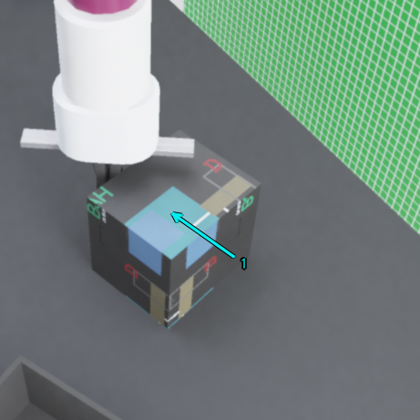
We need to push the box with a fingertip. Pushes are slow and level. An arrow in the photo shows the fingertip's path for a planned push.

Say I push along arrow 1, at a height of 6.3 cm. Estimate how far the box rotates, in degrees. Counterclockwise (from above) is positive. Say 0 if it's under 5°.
0
